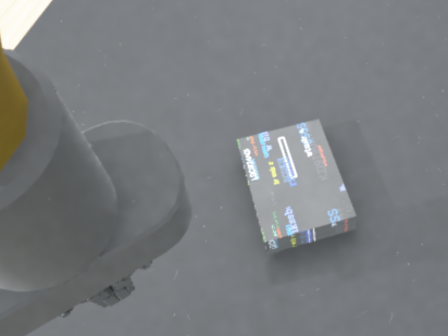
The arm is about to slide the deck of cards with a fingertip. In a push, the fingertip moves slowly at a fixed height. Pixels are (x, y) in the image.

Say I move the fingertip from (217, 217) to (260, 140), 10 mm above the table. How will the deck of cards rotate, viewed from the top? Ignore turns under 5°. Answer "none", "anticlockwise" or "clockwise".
clockwise

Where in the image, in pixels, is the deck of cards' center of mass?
(294, 182)

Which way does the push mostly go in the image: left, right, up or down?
up
